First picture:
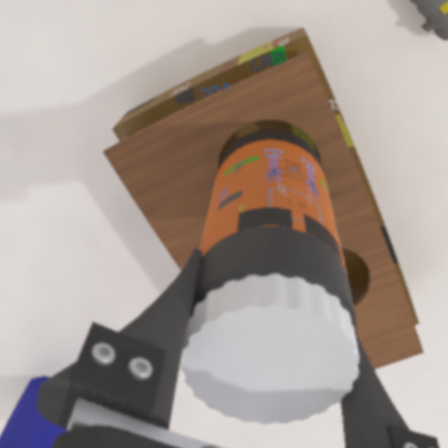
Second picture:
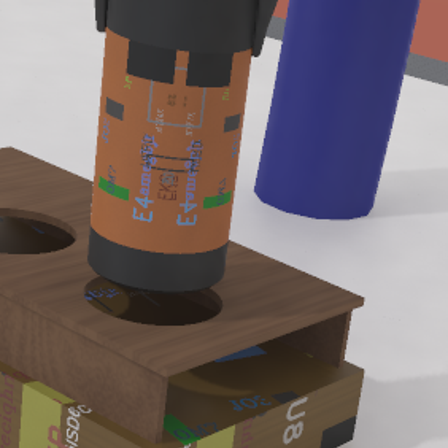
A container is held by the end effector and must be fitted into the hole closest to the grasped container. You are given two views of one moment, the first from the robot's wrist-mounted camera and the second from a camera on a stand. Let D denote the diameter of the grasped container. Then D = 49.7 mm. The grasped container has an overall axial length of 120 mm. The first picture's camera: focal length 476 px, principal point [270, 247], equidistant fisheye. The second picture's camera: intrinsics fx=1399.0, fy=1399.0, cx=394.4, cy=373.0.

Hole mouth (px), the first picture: [269, 168]
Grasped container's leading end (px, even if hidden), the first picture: [270, 177]
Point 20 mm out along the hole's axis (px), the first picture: [269, 186]
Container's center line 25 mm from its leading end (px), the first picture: [270, 202]
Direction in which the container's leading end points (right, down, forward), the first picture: [0.00, -0.55, 0.84]
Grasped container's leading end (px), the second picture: [155, 269]
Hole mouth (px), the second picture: [153, 297]
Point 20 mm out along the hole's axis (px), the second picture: [159, 246]
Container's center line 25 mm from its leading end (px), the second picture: [162, 205]
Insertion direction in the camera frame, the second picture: [-0.17, 0.90, 0.41]
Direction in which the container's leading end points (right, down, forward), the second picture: [-0.17, 0.90, 0.41]
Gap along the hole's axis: 11 mm
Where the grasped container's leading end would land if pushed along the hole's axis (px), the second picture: [153, 297]
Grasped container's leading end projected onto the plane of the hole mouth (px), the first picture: [270, 168]

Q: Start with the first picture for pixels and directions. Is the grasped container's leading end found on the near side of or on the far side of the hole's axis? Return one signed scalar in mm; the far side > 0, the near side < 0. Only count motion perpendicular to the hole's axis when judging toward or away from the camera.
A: 0

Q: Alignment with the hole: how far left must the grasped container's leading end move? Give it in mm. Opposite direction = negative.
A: 0
